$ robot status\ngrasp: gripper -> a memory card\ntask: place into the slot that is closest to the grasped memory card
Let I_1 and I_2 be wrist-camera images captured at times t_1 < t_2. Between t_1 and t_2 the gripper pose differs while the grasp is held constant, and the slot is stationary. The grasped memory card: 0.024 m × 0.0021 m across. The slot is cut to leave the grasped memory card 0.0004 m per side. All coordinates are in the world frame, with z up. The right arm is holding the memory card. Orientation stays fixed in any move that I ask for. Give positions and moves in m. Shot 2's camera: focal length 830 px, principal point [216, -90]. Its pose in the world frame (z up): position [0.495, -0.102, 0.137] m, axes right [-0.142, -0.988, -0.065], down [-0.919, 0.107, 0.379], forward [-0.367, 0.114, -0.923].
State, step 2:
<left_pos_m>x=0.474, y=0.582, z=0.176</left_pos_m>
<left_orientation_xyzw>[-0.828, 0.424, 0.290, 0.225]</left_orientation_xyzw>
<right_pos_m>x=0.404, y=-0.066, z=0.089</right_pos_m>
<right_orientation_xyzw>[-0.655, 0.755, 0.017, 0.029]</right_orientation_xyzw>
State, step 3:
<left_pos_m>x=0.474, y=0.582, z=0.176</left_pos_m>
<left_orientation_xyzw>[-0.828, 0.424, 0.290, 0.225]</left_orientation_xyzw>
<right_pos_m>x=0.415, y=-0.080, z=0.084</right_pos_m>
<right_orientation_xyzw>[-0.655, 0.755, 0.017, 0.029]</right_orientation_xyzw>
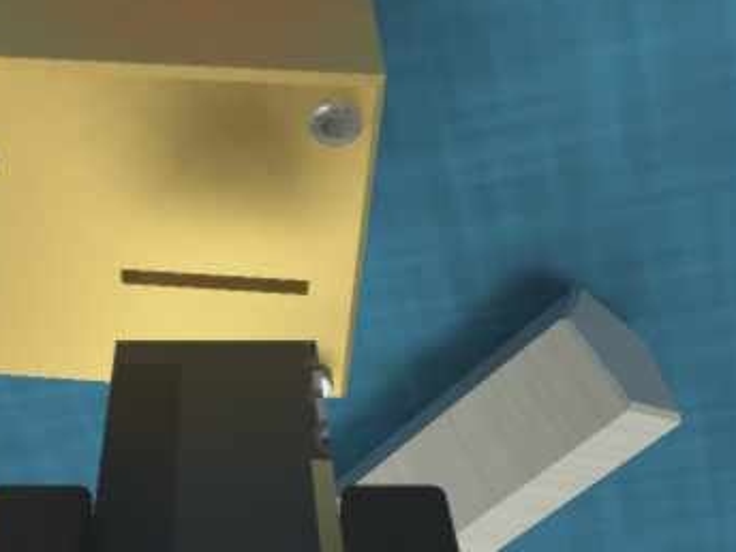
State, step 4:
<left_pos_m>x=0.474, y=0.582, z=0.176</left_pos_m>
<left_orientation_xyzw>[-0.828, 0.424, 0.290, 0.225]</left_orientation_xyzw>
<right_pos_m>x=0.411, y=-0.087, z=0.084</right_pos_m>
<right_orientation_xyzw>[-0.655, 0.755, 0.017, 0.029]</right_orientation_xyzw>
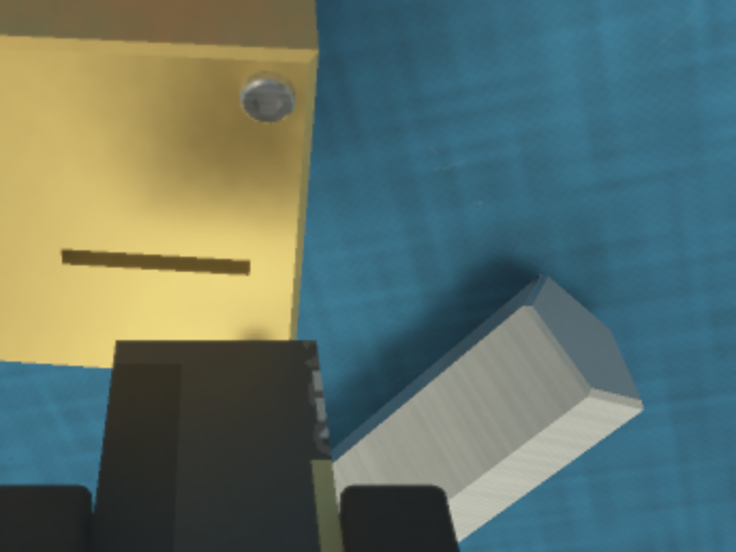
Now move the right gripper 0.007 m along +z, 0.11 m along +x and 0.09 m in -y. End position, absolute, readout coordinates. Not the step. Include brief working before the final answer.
Now at x=0.411, y=-0.087, z=0.084
Move by x=0.110, y=-0.090, z=0.007
x: 0.411 + 0.110 = 0.521
y: -0.087 - 0.090 = -0.177
z: 0.084 + 0.007 = 0.091
Answer: x=0.521, y=-0.177, z=0.091
